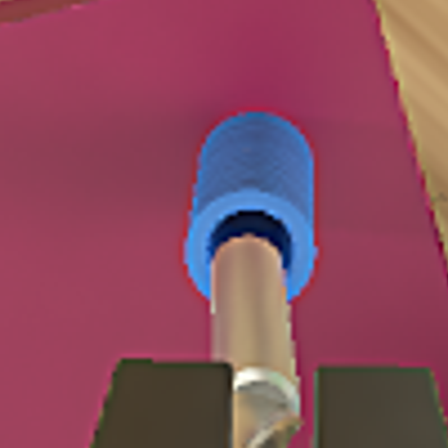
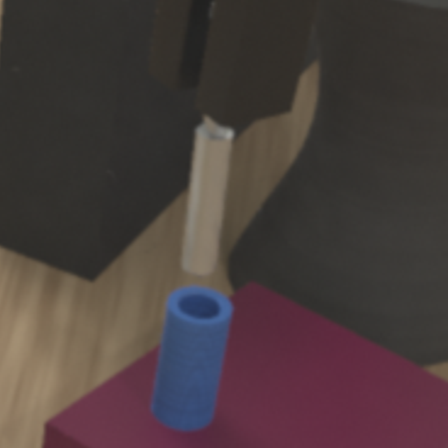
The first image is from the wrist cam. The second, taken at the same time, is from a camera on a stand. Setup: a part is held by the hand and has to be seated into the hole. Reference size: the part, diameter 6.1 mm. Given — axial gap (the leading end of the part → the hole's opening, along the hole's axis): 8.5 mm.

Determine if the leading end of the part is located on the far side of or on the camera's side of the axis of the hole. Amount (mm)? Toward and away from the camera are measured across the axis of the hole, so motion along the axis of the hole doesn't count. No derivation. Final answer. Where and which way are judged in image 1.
Camera's side, 2 mm
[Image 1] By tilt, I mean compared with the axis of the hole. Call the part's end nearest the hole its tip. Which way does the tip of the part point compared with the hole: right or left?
Left
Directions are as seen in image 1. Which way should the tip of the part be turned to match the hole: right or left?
Right
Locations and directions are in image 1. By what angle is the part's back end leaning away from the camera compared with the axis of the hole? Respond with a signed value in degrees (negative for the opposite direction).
-0.2
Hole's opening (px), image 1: [250, 252]
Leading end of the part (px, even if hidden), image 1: [246, 267]
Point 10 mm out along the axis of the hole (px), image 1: [247, 295]
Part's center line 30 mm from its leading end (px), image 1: [258, 428]
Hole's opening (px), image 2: [199, 305]
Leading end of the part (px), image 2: [198, 268]
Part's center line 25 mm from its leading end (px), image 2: [213, 142]
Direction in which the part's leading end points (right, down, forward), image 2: [-0.02, 0.84, 0.54]
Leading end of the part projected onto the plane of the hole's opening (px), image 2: [191, 308]
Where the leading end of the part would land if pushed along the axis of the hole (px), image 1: [249, 232]
